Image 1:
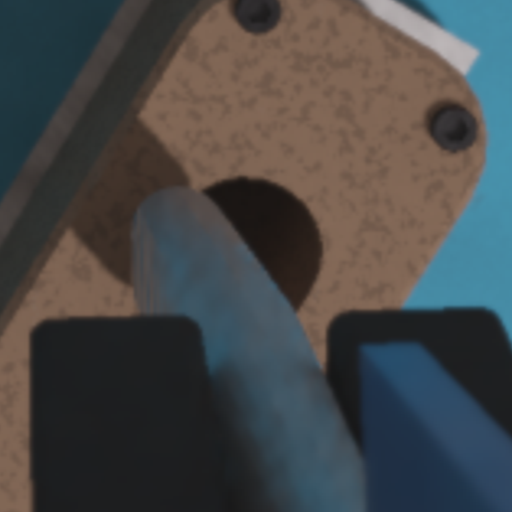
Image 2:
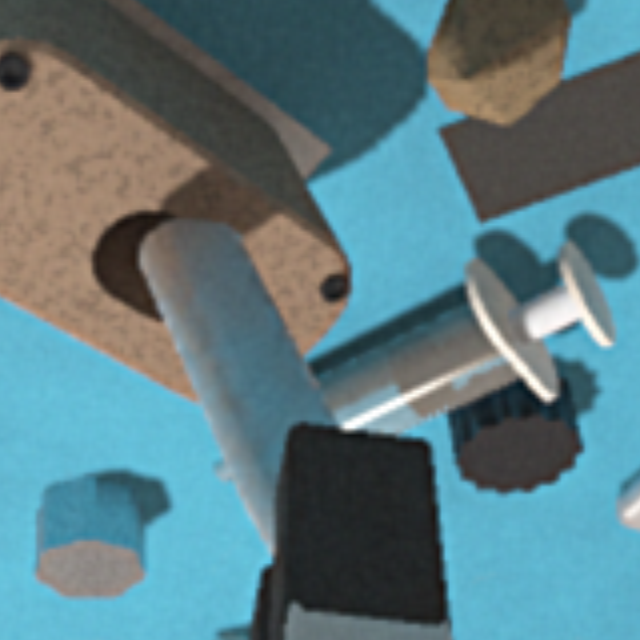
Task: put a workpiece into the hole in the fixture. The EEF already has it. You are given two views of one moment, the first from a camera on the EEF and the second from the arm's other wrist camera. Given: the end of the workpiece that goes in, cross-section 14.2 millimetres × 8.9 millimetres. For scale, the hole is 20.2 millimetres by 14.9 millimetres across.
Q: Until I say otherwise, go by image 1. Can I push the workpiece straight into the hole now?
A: Not yet. Swing the workpiece's rear end 2° down in the image, pivoting on its leading end. Roll it 33° clockwise, as seen from its rear end. Shift the workpiece 6 mm right and 2 mm down in the image. Then slide it straight in.
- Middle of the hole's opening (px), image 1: (231, 274)
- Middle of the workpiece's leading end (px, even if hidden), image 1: (175, 253)
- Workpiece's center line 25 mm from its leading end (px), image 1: (203, 306)
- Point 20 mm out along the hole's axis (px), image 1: (253, 328)
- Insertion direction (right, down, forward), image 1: [0.06, -0.08, 0.99]
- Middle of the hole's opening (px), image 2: (160, 267)
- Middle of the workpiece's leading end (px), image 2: (184, 236)
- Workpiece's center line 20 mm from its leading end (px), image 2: (224, 321)
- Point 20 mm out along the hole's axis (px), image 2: (192, 349)
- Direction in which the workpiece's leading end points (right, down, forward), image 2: [-0.31, -0.68, 0.66]
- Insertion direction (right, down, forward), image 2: [-0.28, -0.67, 0.69]
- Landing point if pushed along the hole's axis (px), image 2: (182, 233)
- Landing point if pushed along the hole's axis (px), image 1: (174, 250)
